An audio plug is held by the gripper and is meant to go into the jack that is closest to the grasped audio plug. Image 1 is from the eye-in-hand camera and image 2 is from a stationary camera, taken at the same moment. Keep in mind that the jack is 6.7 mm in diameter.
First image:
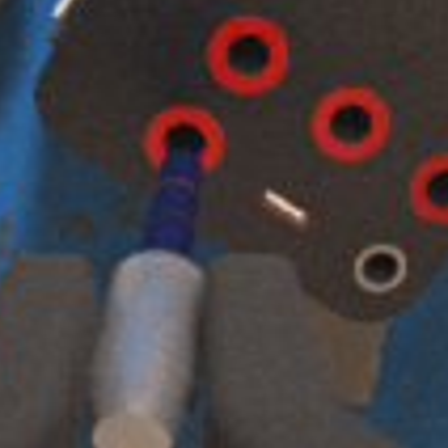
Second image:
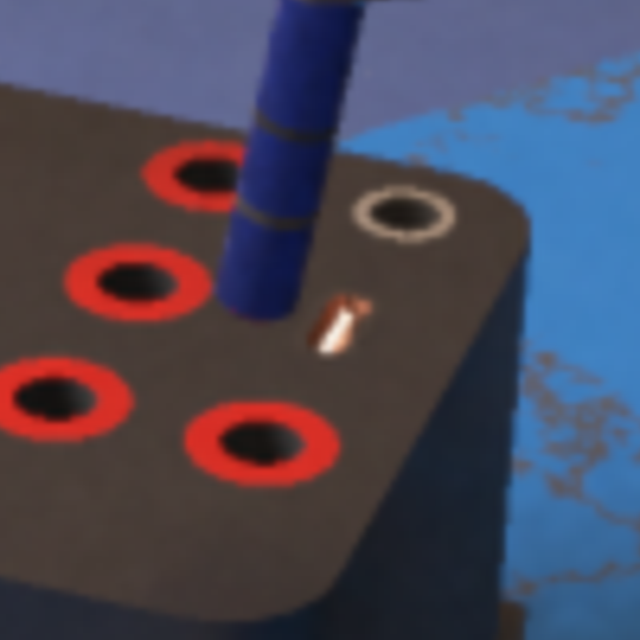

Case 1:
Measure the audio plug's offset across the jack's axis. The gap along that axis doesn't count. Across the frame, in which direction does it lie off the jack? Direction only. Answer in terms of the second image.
left
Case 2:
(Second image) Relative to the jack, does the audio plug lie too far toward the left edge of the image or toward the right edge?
It lies too far toward the left edge.
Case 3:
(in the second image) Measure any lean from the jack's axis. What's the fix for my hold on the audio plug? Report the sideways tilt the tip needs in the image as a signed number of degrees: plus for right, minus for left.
8°
